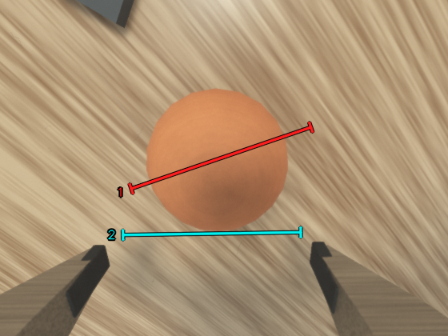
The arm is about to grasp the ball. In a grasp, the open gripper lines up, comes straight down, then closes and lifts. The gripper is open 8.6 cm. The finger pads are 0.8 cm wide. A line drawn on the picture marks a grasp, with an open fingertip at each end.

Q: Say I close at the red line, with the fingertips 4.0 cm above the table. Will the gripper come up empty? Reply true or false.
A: false
